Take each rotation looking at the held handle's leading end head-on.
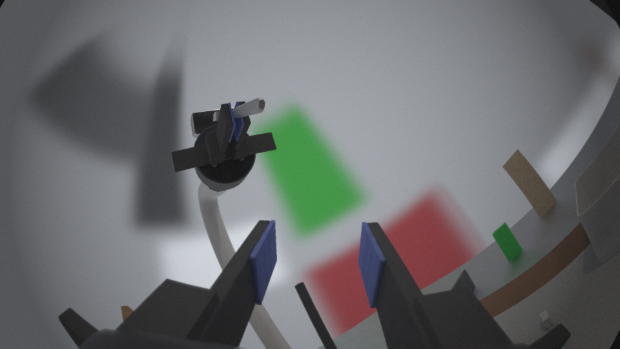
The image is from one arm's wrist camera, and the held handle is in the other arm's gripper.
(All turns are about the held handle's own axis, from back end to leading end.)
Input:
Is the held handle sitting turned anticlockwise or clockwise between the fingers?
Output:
clockwise
